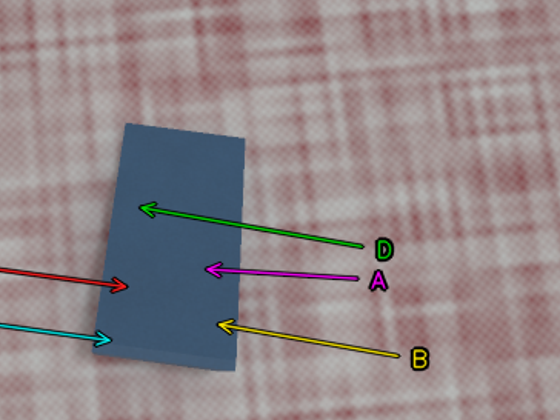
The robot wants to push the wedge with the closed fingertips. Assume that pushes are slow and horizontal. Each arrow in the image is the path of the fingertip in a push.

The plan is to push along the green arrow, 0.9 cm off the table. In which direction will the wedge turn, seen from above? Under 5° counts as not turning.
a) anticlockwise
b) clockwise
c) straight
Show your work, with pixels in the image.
The push goes from [362, 246] to [141, 207].
In the image, it goes mostly left.
The center of mass is at [169, 271].
The push's line passes above the center of mass.
Pushing left, above the center of mass, turns it counterclockwise.
Answer: a
